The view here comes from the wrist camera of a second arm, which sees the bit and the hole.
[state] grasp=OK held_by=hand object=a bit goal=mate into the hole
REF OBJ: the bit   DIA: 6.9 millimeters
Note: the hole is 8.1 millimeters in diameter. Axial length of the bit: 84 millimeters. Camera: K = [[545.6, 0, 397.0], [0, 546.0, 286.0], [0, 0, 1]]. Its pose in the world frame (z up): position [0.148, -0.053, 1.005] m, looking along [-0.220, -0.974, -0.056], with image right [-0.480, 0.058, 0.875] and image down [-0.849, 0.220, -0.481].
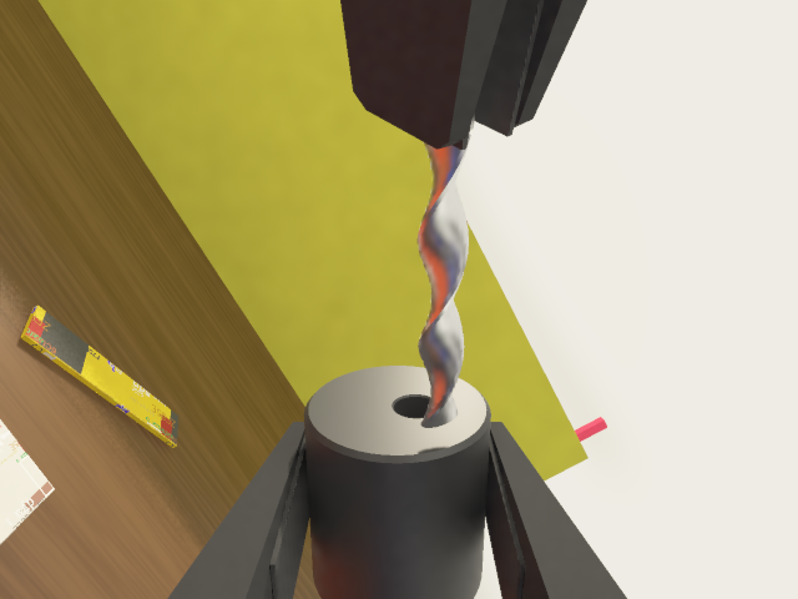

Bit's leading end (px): (439, 418)
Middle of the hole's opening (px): (415, 405)
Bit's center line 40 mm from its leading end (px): (443, 181)
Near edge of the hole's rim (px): (415, 417)
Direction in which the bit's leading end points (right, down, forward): [0.02, 0.87, 0.50]
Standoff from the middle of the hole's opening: 2.8 mm
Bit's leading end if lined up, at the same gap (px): (416, 391)
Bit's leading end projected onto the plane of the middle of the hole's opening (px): (439, 433)
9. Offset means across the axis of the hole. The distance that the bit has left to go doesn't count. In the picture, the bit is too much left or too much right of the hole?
Too much right
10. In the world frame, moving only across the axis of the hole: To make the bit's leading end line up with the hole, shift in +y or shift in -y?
-y
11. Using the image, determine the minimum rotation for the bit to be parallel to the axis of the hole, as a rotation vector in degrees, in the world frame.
[6, -2, -11]
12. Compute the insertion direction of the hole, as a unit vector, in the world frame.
[-0.88, -0.07, -0.48]
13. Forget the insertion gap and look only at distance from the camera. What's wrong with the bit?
Too close to the camera.
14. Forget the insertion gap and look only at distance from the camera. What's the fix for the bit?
Move it away from the camera.
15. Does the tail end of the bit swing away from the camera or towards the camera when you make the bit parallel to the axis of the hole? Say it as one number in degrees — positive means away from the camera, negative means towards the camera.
+13
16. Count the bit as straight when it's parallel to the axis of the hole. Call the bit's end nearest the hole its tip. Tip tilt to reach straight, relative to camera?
13° toward the camera.
